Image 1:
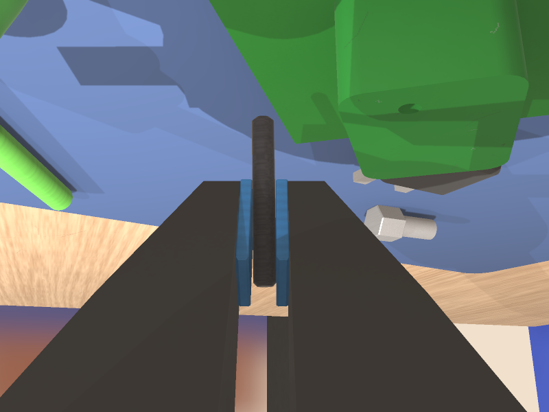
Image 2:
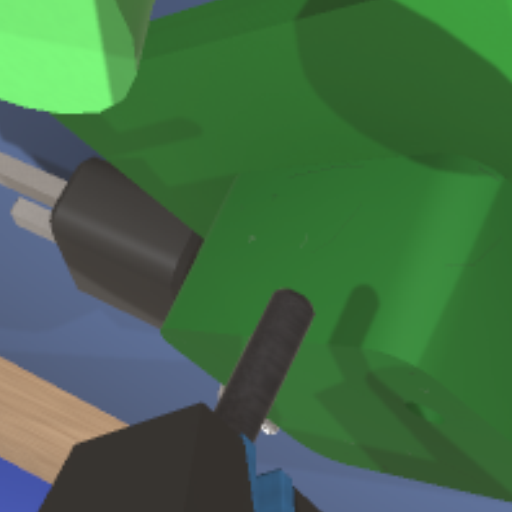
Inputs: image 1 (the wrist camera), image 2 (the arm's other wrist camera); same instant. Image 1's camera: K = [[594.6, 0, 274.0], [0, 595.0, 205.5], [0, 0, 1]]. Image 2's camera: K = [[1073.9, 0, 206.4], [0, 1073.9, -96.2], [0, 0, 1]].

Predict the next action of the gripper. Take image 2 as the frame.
Swing the held object's tail end 3 deg right and 3 deg closer to the camera, pivoting on its tip. Shift the held object 17 mm right and 27 mm farther from the camera. Then push it straight in.
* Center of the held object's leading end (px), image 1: (262, 118)
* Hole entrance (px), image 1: (409, 108)
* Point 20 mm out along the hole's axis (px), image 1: (417, 196)
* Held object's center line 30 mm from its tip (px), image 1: (264, 258)
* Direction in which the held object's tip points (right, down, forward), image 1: [-0.02, -0.97, 0.23]
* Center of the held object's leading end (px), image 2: (297, 296)
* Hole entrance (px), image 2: (425, 413)
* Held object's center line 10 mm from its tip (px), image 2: (252, 389)
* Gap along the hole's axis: 3 mm
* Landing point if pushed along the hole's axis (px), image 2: (307, 273)
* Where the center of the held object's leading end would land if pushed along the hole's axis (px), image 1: (262, 106)

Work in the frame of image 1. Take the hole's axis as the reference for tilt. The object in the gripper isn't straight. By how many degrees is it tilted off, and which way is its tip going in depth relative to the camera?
4°, tip toward the camera

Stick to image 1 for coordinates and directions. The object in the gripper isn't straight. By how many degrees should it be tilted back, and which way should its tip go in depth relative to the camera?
4°, tip away from the camera
